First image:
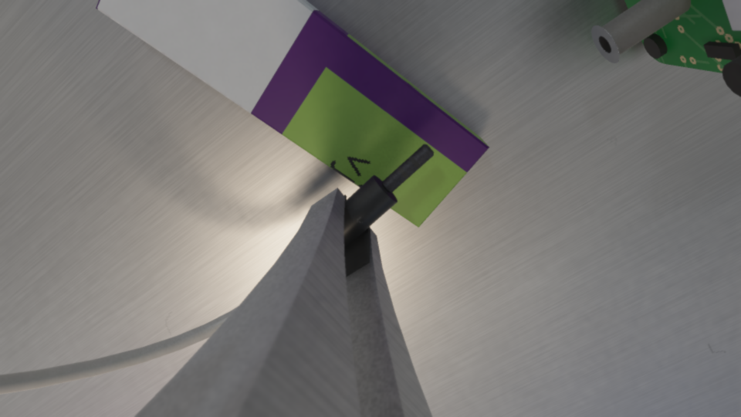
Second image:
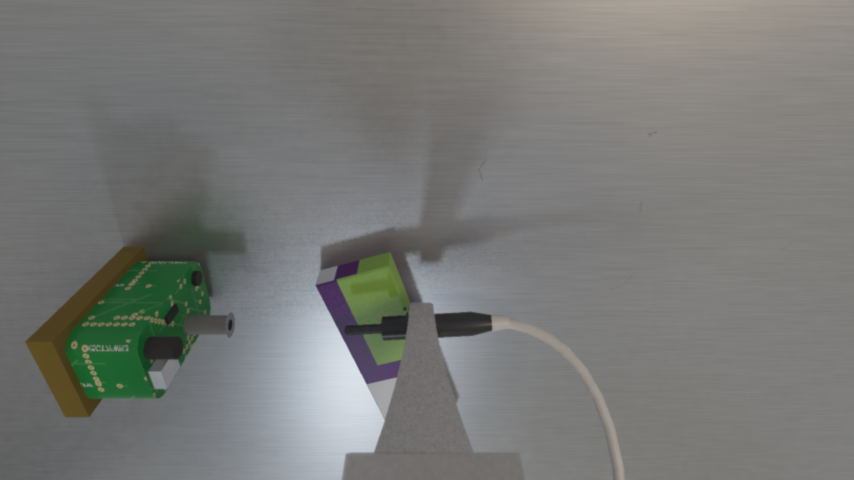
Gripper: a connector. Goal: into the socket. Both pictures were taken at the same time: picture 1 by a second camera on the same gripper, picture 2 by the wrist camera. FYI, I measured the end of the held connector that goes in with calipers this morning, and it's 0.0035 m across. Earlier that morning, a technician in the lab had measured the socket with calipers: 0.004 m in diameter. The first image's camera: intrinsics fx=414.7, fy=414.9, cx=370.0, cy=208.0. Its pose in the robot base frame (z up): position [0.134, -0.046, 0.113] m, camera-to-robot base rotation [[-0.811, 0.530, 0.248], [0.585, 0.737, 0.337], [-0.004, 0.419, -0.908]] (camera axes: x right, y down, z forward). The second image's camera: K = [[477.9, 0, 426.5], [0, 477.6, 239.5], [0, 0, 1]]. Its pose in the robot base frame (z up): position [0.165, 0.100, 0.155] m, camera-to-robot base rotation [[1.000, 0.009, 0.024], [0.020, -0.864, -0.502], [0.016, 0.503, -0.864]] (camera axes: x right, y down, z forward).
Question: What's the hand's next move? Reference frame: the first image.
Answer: Swing the connector's tail end 8.3° up in the image, pivoting on its tip. Move the connector 2.3 mm down in the image and 0.7 mm away from the camera. Then slide it straight in.

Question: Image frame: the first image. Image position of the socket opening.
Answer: [605, 44]

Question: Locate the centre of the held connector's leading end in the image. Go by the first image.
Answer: [430, 148]

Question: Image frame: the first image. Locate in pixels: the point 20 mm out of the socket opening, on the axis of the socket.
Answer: [518, 102]

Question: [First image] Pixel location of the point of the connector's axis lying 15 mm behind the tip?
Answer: [382, 191]

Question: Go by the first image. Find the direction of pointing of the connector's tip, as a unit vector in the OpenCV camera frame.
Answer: [0.73, -0.65, -0.23]

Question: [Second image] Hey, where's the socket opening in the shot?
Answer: [230, 324]

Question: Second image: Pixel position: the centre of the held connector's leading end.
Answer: [345, 330]

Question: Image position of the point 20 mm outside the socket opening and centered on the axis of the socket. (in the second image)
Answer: [286, 325]

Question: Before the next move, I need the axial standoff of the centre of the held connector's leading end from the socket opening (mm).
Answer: 41.1

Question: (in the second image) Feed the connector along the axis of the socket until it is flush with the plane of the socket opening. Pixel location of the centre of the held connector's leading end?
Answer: [231, 329]

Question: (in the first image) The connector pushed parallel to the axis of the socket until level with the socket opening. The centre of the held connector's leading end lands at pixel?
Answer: [600, 34]

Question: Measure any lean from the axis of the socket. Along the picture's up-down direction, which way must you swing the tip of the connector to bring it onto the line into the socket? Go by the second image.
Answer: Upward

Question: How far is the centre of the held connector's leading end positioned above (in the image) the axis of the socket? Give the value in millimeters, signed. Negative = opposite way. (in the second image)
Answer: -1.8
